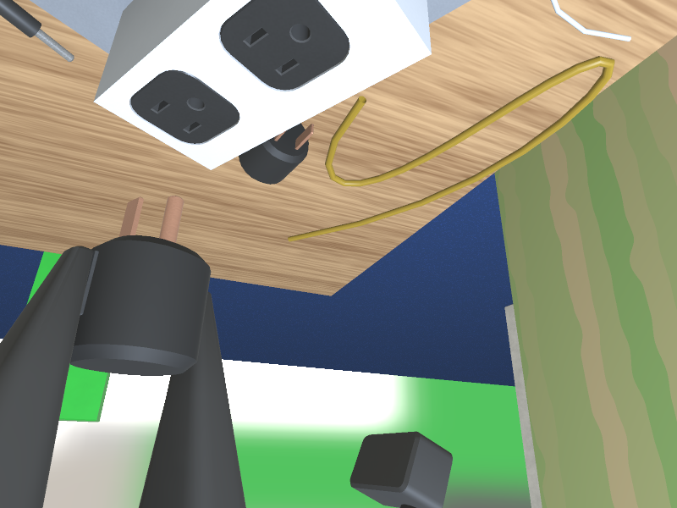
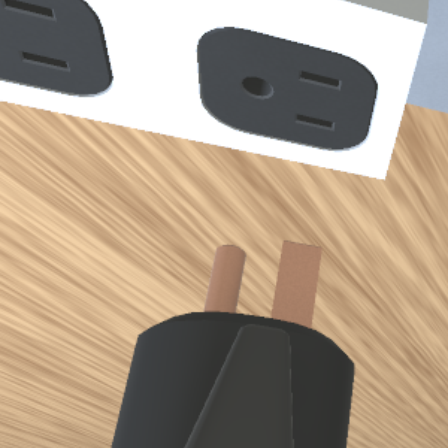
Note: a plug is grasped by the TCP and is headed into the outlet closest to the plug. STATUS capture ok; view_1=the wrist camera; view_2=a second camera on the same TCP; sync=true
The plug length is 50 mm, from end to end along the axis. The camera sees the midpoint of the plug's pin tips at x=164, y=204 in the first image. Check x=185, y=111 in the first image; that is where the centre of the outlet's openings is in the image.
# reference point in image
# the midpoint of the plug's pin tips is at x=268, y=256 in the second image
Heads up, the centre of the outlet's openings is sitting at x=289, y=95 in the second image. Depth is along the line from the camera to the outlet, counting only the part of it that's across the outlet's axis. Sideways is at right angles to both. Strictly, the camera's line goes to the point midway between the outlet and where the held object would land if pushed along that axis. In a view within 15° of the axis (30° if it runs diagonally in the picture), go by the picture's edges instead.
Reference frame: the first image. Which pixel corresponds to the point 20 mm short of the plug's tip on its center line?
x=151, y=263
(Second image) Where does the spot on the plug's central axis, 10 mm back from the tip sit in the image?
x=259, y=307
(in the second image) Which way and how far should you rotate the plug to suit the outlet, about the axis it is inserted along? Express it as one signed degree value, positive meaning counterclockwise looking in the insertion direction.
+2°
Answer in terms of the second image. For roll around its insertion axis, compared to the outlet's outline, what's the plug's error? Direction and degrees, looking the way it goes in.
Clockwise 2°
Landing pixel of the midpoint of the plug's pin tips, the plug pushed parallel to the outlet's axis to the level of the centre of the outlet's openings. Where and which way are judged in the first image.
x=183, y=112
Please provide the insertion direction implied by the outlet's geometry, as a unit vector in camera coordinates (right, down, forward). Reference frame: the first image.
[0.02, -0.91, 0.40]
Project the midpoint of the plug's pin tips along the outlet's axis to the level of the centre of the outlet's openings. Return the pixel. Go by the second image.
x=295, y=97
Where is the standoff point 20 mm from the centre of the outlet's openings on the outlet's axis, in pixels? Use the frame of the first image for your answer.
x=175, y=160
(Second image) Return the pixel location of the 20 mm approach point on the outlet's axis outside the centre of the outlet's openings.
x=274, y=180
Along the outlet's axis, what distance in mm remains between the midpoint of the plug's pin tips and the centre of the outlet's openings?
35.9 mm
